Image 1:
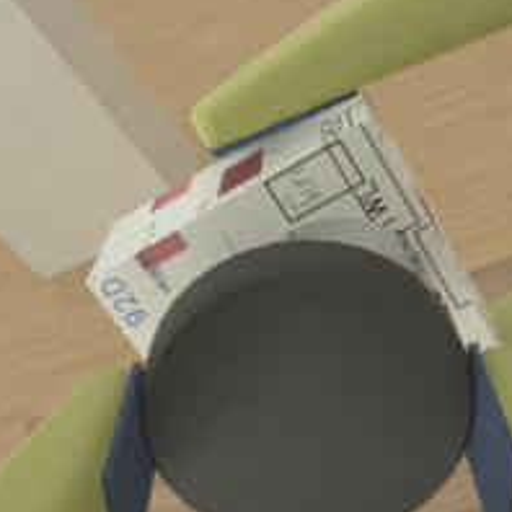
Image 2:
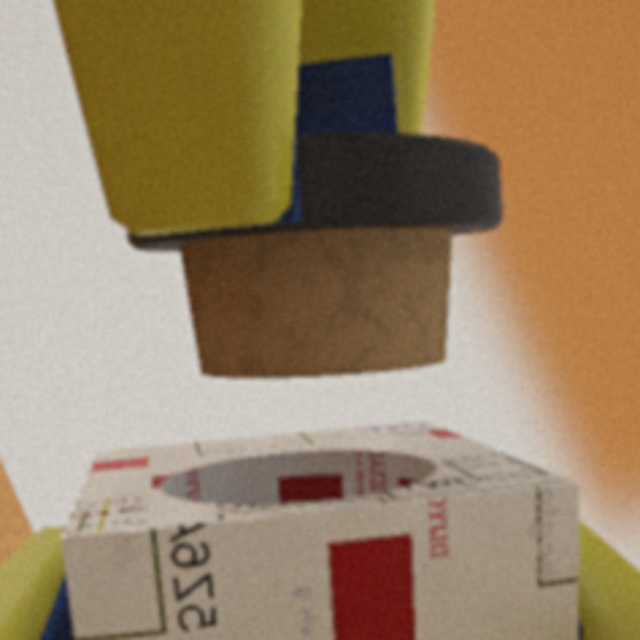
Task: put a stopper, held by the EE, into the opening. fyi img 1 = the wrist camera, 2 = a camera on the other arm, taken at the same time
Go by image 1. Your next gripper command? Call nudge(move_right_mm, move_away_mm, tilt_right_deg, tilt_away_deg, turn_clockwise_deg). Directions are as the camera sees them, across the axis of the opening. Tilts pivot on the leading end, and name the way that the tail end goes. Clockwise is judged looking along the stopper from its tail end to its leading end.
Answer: nudge(6.2, 2.0, -1, 1, 0)
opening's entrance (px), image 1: (340, 307)
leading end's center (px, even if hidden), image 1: (303, 334)
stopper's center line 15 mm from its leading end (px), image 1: (306, 385)
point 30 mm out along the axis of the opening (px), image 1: (351, 408)
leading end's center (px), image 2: (323, 364)
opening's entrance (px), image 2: (298, 473)
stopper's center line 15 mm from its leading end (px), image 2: (315, 239)
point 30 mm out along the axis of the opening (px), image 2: (278, 213)
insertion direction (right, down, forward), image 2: [0.07, 0.98, 0.19]
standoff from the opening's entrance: 12 mm
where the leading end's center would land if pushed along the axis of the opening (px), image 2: (329, 463)
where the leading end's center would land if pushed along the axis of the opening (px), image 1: (302, 298)
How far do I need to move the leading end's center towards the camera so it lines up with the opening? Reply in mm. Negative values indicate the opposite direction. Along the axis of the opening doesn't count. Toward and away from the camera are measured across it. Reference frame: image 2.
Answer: +5
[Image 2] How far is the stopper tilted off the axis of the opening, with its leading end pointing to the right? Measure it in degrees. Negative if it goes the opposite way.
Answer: -1
